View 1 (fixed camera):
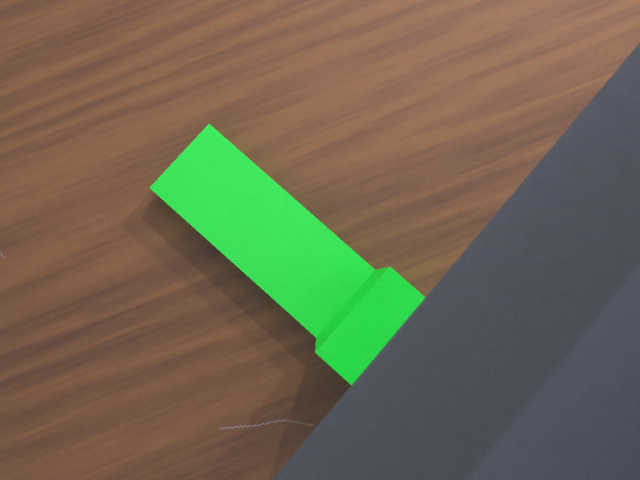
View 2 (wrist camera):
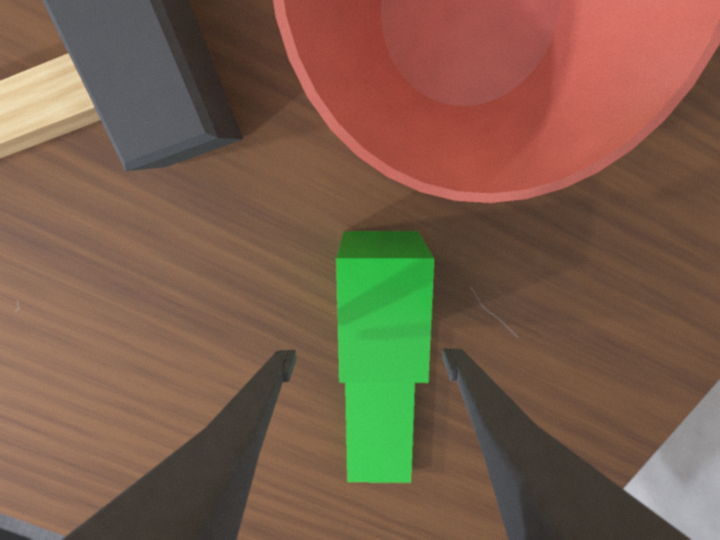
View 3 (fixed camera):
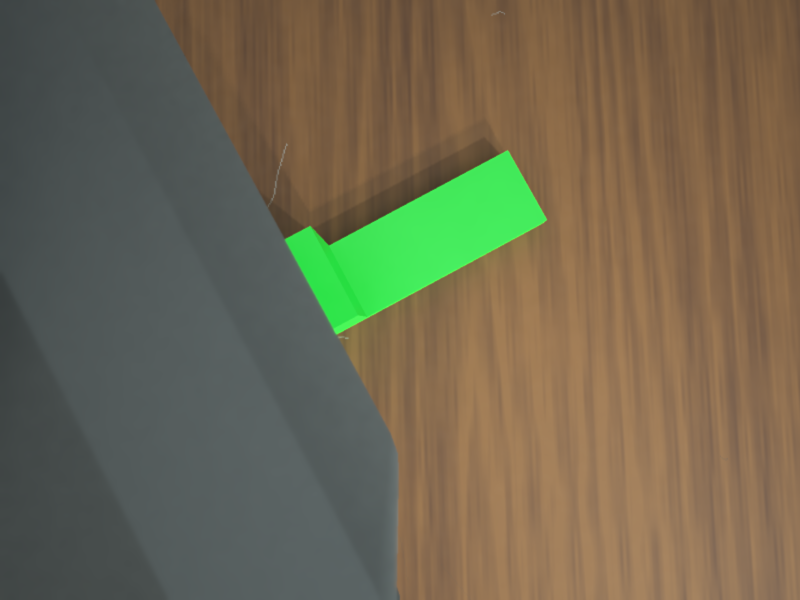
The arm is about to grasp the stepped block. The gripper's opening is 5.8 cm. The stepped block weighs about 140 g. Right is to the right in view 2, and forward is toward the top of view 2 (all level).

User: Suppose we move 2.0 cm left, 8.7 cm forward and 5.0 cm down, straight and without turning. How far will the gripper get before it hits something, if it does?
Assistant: About 2.4 cm

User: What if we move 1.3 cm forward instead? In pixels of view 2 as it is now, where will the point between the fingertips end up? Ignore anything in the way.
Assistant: [369, 324]

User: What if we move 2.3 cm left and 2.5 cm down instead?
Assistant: [318, 326]

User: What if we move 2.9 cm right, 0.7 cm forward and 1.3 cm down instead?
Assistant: [436, 324]

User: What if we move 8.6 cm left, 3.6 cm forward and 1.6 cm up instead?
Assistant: [112, 279]

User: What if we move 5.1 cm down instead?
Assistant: [368, 304]

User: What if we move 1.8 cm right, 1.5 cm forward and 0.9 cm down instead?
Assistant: [413, 310]
